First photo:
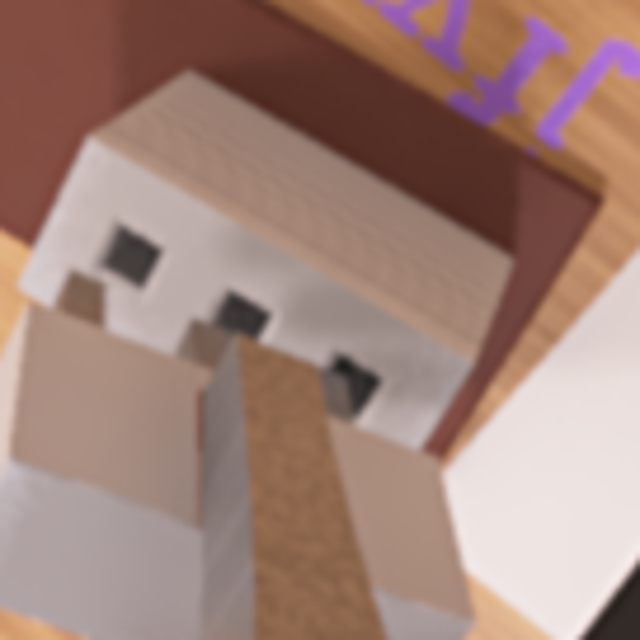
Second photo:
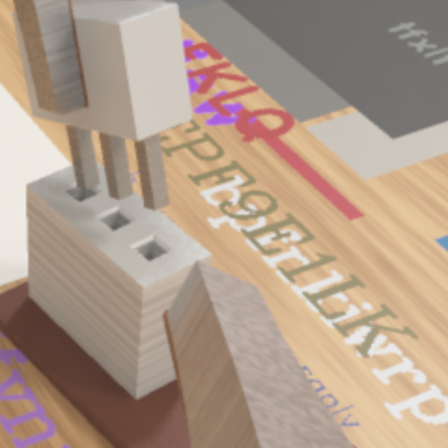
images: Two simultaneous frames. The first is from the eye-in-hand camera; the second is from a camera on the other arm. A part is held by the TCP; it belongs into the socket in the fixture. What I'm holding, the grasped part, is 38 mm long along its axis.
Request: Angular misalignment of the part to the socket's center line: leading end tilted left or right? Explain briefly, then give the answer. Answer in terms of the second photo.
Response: Leading end at (121, 195)
30 mm back along its center line: (97, 48)
If it were straight, that would be at (127, 64)
The difference has a component of 31.4 px left
At about 5.29 px/mm, that's 31.4 / 5.29 = 5.9 mm
Its back end leans asin(5.9 / 30) = 11° that way, so its leading end points right
=> Right
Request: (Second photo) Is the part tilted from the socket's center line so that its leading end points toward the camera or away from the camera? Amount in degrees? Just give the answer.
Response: Toward, 17°
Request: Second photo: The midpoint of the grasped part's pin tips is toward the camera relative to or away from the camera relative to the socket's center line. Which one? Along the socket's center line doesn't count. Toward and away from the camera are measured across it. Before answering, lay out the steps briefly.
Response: The second photo: leading end at (121, 195), socket at (115, 218)
The first photo: leading end at (202, 339), socket at (238, 324)
Let g be the gap along the axis, d the offset away from the second photo's camera, and s the offset to the right in the second photo
s ≈ 1.0 mm
In the second photo it looks 4.6 mm out along the axis: 0.79 g + 0.61 d = 4.6
In the first photo it looks -1.7 mm across the axis (right is positive): 0.87 d - 0.49 s = -1.7
Solving: g = 6.9 mm, d = -1.4 mm
=> Toward
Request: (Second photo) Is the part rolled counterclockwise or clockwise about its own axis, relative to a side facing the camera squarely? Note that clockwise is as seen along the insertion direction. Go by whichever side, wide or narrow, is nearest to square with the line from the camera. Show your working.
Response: Across its leading end, its midline runs from (114, 198) to (128, 192)
Square to the camera, that would run from (112, 197) to (130, 193)
So it's rolled about 33° counterclockwise
=> Counterclockwise
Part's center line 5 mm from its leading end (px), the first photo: (203, 368)
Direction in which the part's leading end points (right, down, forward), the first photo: [0.01, -0.49, 0.87]
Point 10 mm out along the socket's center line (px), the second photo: (117, 178)
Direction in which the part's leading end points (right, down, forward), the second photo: [0.20, 0.86, 0.48]
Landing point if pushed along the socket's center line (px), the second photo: (120, 222)
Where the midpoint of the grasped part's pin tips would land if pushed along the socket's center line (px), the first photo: (223, 314)
